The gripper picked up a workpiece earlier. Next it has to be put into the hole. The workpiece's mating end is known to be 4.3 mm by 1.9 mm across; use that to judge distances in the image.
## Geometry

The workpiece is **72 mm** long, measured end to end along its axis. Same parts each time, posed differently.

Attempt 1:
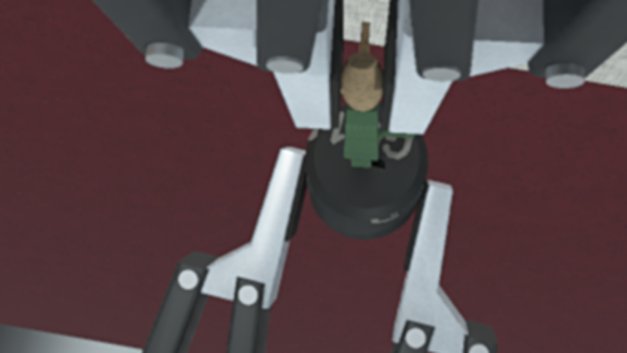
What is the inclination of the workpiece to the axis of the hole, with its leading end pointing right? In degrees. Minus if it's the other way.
0
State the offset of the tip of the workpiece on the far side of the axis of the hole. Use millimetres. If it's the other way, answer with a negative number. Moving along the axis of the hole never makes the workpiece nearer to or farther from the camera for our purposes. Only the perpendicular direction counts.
-1
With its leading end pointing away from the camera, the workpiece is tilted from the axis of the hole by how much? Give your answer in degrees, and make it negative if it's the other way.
3
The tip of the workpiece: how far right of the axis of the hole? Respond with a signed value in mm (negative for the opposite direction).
-3
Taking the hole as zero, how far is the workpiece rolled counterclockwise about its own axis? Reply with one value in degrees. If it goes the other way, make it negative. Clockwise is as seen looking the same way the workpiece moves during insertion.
10
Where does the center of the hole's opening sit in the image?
(376, 162)

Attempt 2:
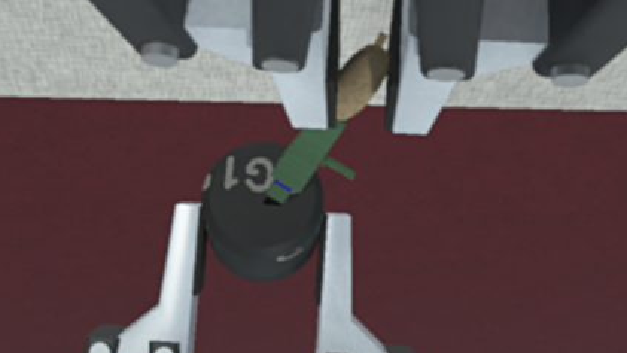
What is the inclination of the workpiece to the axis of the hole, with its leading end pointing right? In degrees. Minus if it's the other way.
-13
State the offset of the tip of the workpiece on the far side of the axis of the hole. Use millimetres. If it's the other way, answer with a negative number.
-1
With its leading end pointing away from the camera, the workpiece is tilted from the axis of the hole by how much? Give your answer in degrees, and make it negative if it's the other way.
0
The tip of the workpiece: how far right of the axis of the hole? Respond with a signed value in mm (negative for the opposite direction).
1
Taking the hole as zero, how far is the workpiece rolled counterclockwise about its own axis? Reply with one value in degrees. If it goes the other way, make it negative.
-23
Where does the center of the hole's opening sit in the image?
(273, 200)

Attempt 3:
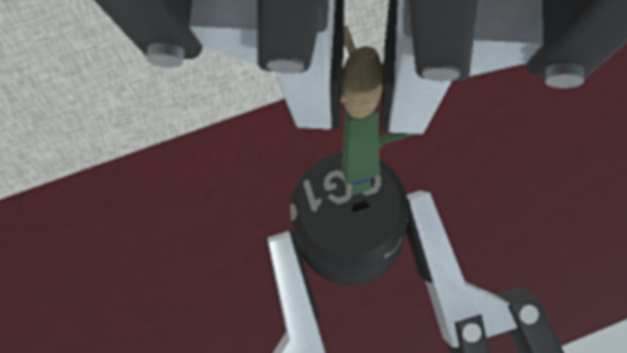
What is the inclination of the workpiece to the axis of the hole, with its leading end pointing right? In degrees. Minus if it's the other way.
0
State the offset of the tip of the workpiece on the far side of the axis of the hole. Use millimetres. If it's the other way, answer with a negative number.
0
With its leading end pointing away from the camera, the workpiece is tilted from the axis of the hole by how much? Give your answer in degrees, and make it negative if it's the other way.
0
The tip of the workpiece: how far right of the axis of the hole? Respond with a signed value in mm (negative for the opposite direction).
0
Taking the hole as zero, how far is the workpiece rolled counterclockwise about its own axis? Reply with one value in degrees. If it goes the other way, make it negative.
0
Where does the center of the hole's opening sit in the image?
(360, 205)

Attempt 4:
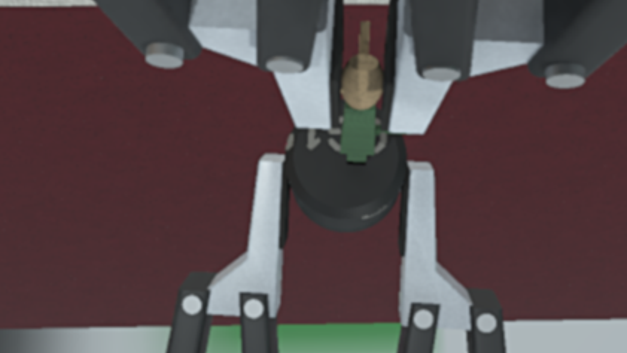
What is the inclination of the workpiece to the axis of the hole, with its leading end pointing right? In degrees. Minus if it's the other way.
0
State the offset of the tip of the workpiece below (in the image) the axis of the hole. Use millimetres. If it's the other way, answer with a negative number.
0
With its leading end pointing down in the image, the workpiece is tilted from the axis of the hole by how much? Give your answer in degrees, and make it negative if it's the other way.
-1
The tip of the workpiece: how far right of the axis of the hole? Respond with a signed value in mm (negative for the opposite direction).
0
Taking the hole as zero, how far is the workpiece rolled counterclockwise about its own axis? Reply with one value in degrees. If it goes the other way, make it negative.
0
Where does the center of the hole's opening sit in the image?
(356, 160)

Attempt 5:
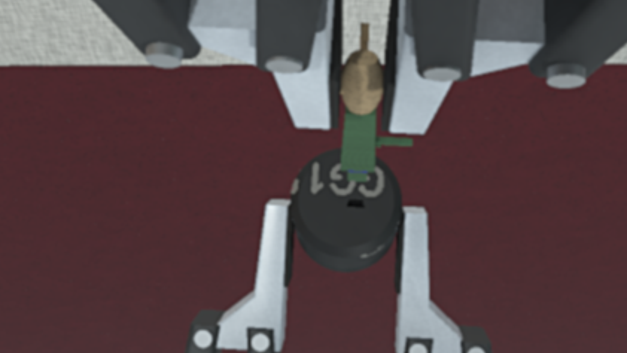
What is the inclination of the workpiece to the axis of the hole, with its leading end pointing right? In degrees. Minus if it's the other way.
0
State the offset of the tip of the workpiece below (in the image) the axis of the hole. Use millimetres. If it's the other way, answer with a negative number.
0
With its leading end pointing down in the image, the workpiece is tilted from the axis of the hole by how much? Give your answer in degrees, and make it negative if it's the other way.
0
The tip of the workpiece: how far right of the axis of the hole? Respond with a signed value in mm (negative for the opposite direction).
0
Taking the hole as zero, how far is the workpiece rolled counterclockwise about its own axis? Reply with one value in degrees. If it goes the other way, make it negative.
0
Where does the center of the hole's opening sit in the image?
(355, 203)

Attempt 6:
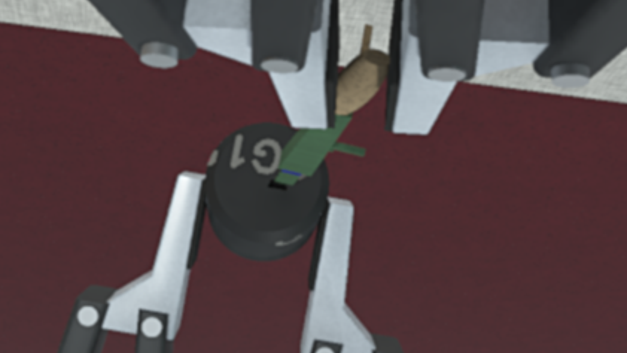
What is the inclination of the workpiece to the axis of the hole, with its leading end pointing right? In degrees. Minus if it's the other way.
-8
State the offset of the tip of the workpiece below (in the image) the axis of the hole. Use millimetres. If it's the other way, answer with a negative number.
0
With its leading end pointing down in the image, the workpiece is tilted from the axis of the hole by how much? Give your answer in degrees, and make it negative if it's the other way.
0
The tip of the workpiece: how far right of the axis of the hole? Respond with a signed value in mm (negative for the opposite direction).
1
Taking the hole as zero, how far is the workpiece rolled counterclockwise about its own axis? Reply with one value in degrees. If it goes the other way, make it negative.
-1
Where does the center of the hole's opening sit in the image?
(278, 184)
